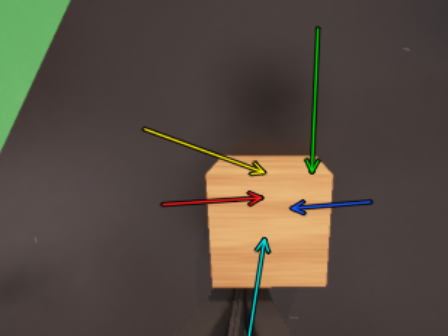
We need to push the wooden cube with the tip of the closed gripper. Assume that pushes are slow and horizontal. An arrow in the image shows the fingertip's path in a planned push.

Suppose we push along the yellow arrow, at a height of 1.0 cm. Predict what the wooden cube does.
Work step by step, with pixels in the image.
The push goes from (144, 129) to (263, 172).
In the image, it goes mostly right.
The center of mass is at (269, 215). Projected to the push's height, it's at (269, 208).
The push's line passes above the center of mass.
Pushing right, above the center of mass, turns it clockwise.
Answer: It slides, and turns clockwise by about 50° (seen from above).
